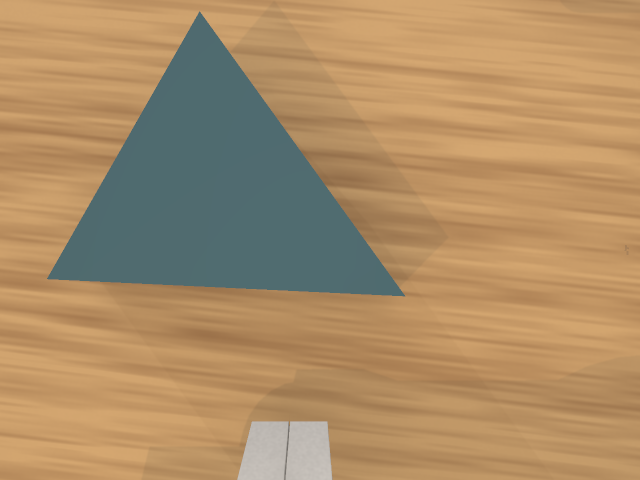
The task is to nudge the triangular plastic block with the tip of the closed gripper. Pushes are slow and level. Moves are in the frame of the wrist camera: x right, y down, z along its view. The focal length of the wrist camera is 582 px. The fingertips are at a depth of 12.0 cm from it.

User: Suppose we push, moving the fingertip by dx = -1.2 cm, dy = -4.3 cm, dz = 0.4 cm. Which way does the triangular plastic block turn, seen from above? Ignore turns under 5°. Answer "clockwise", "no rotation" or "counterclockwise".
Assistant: no rotation

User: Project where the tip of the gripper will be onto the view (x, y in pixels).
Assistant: [235, 241]

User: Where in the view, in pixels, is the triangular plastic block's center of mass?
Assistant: [228, 202]

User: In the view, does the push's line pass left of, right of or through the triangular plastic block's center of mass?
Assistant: Through it
